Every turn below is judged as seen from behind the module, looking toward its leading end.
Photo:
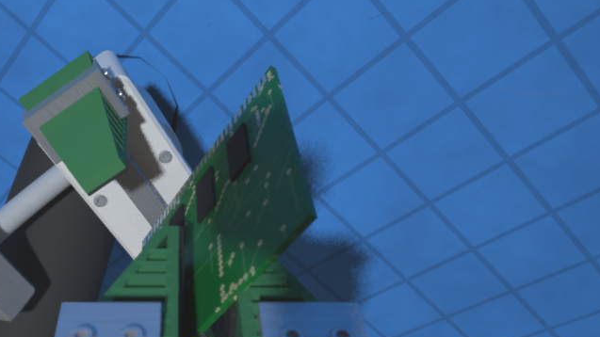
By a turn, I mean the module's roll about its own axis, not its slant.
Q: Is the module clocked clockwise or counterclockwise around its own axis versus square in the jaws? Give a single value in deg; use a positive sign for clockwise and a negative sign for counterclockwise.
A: 31
